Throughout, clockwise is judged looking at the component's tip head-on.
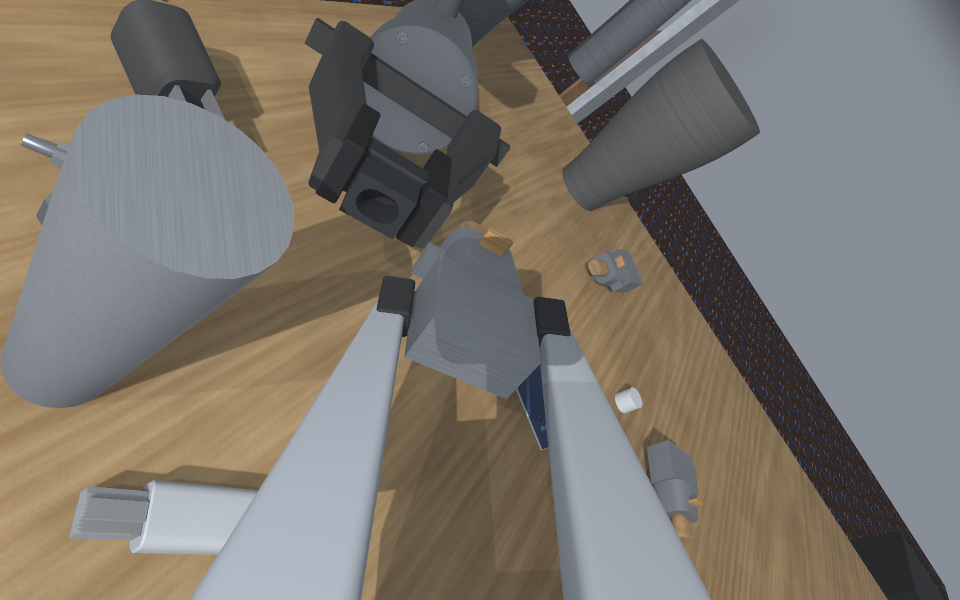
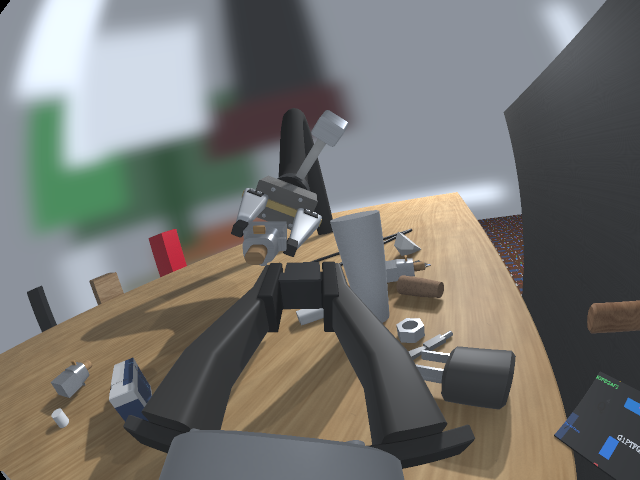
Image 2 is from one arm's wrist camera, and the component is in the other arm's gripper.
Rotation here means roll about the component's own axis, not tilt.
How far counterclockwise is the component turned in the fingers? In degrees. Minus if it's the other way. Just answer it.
+21
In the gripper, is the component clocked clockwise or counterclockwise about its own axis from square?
Counterclockwise
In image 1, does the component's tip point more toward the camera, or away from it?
Away
